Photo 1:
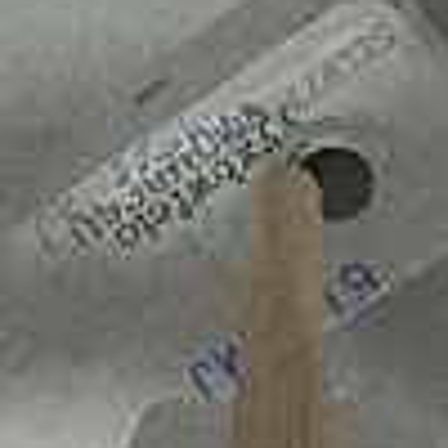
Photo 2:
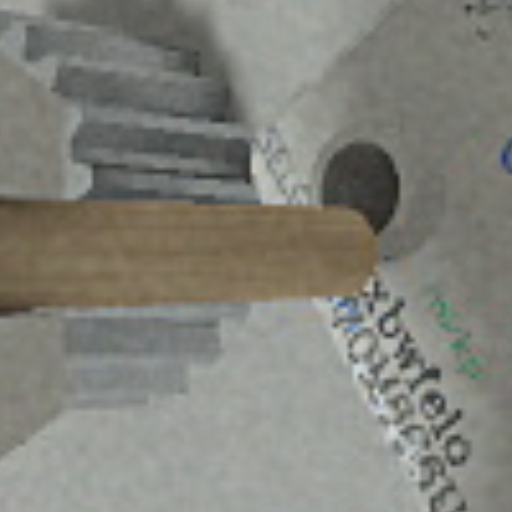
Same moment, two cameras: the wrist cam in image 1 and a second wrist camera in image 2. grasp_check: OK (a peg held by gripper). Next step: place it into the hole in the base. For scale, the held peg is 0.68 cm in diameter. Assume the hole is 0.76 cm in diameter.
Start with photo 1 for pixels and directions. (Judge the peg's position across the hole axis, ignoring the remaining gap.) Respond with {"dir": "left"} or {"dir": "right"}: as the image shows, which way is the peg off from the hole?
{"dir": "left"}
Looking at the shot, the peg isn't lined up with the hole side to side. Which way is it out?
Left
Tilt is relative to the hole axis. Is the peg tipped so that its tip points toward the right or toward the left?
Its tip points toward the right.
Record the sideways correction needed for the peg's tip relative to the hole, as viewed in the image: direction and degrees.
Left, 3°
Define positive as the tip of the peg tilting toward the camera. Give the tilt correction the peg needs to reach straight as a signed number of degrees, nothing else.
-2
